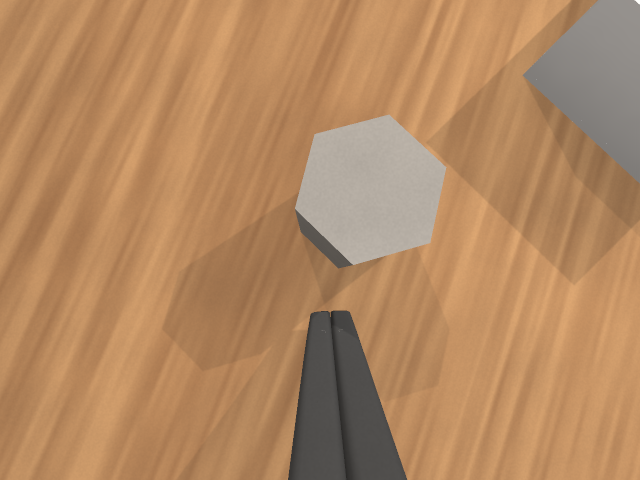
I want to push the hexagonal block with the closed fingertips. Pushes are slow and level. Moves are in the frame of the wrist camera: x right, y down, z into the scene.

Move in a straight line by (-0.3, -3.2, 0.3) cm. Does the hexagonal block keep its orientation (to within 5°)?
No.
